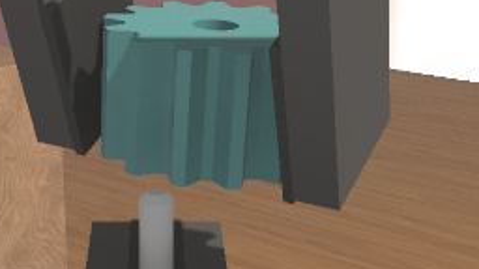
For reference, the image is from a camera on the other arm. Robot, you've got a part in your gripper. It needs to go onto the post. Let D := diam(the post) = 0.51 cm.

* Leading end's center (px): [207, 149]
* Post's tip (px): [156, 192]
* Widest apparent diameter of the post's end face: 20 px
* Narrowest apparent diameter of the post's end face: 7 px
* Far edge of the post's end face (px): [156, 188]
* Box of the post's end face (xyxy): [146, 188, 166, 195]
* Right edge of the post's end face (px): [166, 192]
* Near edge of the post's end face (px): [156, 195]
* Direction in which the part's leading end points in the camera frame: [-0.04, 0.93, 0.37]
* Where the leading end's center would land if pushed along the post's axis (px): [206, 215]

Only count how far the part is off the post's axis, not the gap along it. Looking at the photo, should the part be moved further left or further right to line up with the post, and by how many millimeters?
Further left, 7 mm

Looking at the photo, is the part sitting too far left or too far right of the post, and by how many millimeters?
Too far right, 7 mm

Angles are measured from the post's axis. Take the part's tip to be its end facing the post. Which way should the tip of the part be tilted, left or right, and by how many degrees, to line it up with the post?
Right, 2.4 degrees

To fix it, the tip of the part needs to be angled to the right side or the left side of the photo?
It needs to be angled to the right side.

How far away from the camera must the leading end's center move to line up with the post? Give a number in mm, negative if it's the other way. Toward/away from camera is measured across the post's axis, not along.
9

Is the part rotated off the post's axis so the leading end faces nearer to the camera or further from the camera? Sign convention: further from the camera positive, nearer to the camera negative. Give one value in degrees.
1.1
